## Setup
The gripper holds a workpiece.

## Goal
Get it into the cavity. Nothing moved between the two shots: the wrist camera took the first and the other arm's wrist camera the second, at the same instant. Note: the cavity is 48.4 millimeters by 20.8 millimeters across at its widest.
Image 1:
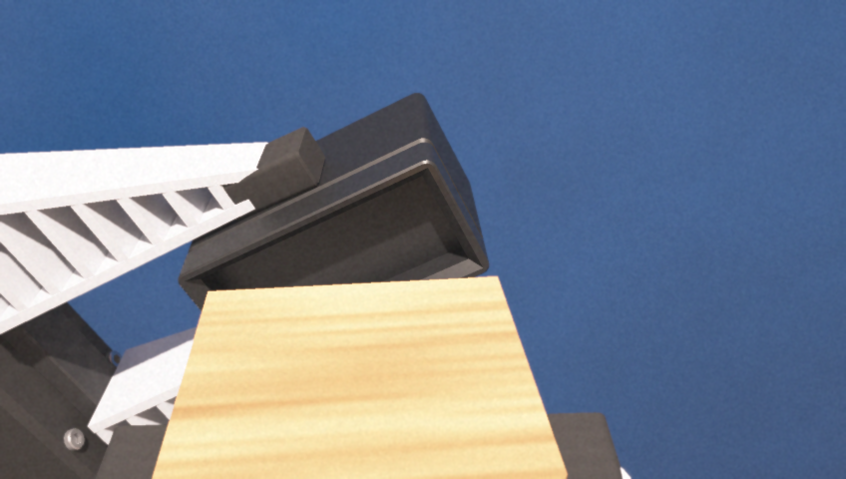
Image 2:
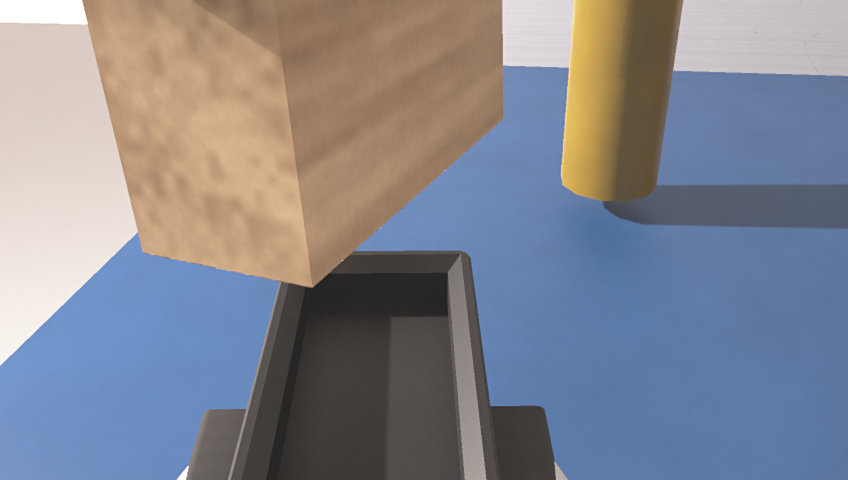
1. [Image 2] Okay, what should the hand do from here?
Swing the workpiece's back end 3° to the right and 4° nearer to the camera, pivoting on its leading end. Roll it 26° anticlockwise, as seen from its back end. Move the workpiece 0.9 mm to the right and 6.2 mm nearer to the camera. Then push it straight in.
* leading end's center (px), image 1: (357, 331)
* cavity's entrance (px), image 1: (334, 274)
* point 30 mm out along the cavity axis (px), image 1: (327, 380)
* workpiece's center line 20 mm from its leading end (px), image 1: (359, 410)
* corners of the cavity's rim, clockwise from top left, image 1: (198, 284), (422, 180), (469, 264), (257, 357)
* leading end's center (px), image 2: (354, 176)
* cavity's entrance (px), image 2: (370, 368)
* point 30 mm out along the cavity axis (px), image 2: (361, 137)
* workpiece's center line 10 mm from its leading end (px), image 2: (345, 89)
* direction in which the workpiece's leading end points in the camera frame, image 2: [0.05, 0.90, 0.44]
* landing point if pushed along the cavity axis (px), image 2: (361, 337)
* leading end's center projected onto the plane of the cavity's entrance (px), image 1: (359, 256)
